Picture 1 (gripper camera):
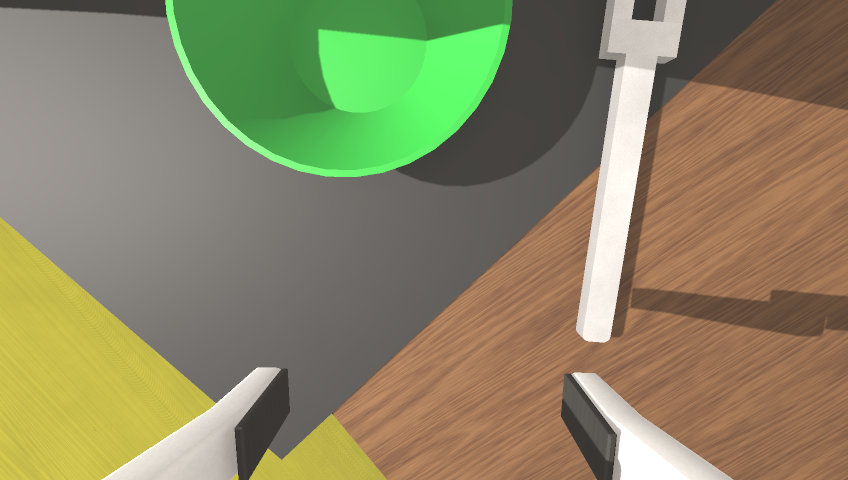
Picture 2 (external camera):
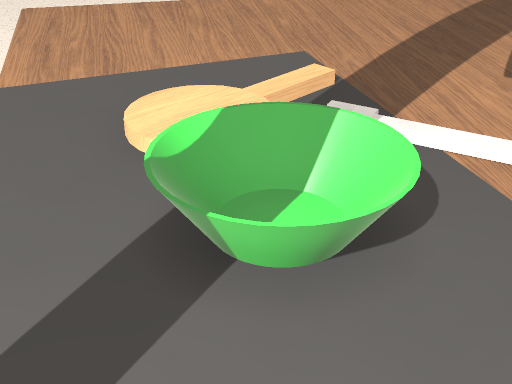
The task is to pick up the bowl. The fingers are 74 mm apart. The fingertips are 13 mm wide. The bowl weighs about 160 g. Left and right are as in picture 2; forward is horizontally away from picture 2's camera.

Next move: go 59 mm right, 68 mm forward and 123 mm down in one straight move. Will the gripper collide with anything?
No
